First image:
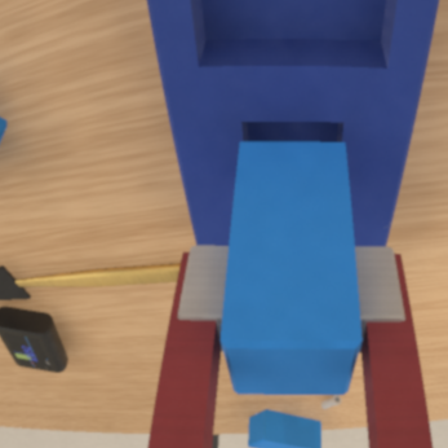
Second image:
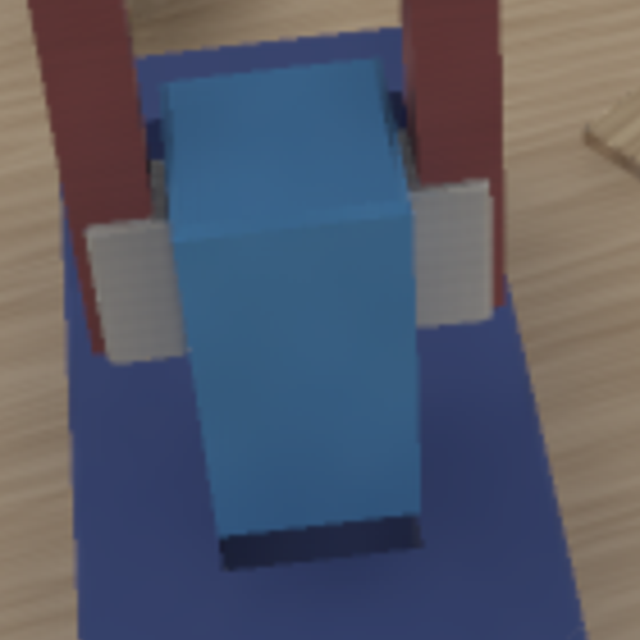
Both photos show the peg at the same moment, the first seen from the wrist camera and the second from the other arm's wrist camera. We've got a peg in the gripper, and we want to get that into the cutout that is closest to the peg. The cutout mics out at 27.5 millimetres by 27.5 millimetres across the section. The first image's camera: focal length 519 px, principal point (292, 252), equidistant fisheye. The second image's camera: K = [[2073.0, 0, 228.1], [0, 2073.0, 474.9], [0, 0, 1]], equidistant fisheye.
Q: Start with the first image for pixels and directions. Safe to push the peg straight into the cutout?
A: Yes. It's lined up and straight, so guide it straight in.
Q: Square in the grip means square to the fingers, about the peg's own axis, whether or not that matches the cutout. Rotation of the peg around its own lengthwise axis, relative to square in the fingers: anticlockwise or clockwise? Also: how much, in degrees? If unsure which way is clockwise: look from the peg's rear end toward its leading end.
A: 0°
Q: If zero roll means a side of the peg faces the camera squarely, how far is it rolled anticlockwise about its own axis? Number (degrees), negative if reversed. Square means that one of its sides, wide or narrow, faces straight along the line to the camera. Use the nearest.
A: 0
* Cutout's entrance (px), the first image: (292, 158)
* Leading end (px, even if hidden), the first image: (292, 175)
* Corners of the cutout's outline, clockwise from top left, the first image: (241, 121), (343, 122), (337, 191), (247, 191)
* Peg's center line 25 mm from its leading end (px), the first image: (291, 247)
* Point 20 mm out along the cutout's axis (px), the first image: (292, 211)
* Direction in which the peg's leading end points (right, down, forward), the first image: [0.00, -0.80, 0.59]
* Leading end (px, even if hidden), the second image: (309, 451)
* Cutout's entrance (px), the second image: (312, 480)
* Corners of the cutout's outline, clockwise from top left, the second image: (207, 416), (396, 394), (423, 547), (222, 571)
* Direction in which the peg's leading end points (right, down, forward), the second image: [0.09, 0.61, 0.79]
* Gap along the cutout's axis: 6.8 mm
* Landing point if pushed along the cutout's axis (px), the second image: (312, 481)
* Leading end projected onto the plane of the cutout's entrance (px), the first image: (292, 158)
